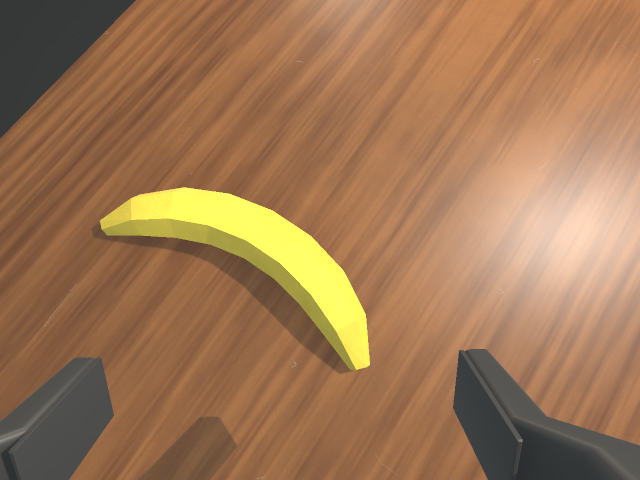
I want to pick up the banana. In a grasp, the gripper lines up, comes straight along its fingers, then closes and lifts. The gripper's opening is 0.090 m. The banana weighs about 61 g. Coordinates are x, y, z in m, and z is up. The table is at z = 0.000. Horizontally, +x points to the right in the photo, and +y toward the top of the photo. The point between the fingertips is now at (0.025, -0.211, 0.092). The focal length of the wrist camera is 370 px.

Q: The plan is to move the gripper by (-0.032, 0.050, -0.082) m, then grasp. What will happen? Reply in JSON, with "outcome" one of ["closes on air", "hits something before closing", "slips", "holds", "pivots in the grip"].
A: {"outcome": "hits something before closing"}
